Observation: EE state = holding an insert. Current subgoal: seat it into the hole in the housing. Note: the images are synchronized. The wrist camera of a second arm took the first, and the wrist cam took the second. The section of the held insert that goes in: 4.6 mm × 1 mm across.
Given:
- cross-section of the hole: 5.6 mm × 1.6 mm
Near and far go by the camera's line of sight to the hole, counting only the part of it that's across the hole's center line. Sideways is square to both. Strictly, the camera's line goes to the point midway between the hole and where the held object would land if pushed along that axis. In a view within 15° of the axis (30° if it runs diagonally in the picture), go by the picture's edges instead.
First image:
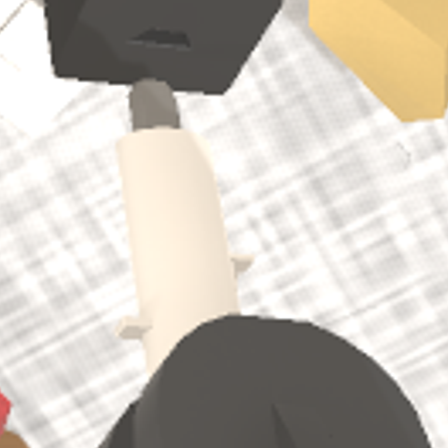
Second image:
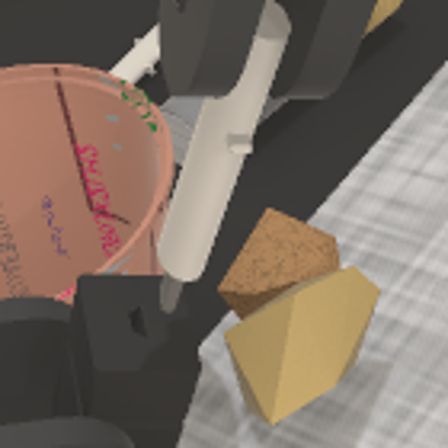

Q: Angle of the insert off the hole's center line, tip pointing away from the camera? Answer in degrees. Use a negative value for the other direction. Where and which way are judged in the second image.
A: -1
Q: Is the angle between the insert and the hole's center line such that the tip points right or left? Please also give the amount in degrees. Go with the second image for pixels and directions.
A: 3° left
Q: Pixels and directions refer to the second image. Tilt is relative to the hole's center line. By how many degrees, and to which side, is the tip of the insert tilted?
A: 3° to the left
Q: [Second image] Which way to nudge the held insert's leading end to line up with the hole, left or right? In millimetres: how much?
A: 2.4 mm left
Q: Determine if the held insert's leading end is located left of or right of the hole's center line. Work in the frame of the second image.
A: right
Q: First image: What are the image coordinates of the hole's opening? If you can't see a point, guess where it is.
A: (164, 38)
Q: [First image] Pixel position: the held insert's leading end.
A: (152, 83)
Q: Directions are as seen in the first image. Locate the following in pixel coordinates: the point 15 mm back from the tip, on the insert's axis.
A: (174, 221)
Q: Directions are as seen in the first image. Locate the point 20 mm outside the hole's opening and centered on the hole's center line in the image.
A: (200, 216)
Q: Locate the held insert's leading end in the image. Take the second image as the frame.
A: (163, 304)
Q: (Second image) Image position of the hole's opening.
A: (137, 321)
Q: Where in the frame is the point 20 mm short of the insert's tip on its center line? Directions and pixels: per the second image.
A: (212, 162)
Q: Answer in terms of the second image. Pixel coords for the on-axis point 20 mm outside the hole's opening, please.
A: (173, 183)
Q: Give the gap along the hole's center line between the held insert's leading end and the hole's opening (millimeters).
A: 3.3
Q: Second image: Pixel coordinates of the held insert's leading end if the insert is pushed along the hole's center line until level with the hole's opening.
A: (158, 325)
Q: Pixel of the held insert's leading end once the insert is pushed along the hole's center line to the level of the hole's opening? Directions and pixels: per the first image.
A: (147, 56)
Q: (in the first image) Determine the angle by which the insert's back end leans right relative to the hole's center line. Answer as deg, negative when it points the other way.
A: -1
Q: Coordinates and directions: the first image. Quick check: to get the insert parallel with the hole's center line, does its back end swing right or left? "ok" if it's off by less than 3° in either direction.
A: ok
